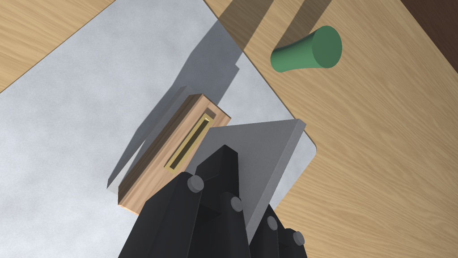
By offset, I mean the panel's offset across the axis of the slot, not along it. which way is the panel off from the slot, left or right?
left
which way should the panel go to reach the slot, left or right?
right
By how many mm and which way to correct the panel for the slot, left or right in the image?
5 mm right
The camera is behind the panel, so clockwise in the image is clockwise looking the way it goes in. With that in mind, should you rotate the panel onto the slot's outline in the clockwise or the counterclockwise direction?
Rotate it in the clockwise direction.
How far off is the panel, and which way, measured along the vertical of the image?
5 mm toward the bottom
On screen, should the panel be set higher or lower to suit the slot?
higher
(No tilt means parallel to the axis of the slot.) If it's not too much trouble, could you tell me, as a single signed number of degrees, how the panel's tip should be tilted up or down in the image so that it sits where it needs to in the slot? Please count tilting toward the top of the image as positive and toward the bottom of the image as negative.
+7.1°
